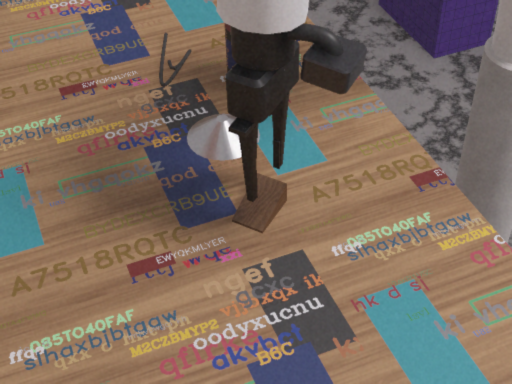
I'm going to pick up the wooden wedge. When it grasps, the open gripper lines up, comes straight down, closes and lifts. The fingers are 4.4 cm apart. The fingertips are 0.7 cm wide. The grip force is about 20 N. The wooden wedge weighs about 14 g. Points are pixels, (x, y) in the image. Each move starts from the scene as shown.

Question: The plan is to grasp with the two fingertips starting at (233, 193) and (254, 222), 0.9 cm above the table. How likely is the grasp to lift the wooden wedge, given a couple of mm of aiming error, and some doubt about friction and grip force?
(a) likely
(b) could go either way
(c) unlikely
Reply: c

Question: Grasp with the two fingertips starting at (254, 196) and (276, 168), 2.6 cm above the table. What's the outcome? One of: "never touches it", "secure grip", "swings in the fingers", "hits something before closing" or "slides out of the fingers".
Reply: never touches it
